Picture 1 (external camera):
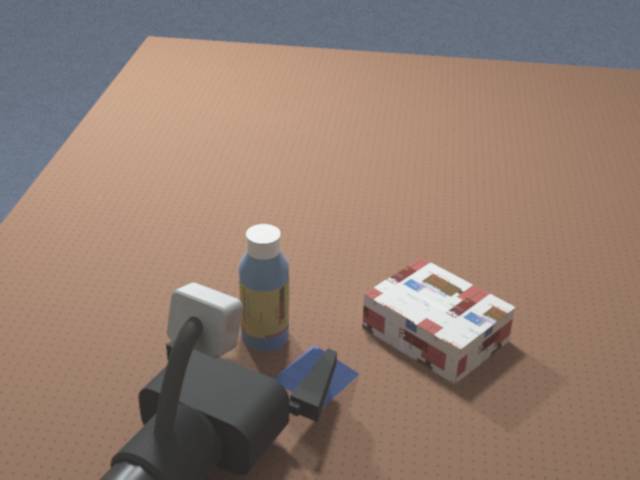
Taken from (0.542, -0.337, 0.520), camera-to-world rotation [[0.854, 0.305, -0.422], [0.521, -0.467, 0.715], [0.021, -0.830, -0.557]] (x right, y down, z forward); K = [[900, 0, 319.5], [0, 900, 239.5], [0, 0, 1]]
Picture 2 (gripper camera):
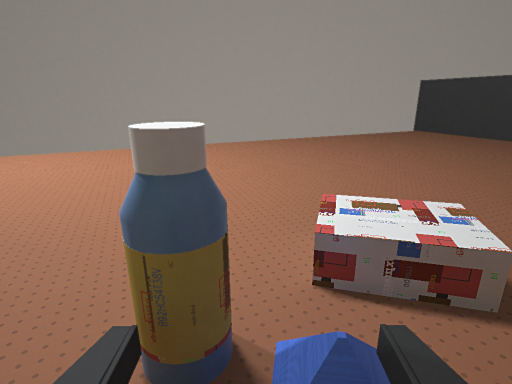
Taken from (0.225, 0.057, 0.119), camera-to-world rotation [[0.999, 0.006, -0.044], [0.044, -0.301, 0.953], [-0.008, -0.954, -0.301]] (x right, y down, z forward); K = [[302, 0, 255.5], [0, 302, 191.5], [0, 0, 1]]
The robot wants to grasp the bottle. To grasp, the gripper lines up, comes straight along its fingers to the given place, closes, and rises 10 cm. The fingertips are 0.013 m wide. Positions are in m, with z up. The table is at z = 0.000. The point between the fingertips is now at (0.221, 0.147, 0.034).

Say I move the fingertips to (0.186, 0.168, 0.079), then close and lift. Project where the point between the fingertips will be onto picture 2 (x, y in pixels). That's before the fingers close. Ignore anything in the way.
(170, 202)

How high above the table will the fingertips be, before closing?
0.079 m

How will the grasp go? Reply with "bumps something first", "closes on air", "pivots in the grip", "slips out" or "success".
success

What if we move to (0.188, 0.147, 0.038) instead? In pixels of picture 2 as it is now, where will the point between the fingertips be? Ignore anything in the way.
(169, 326)
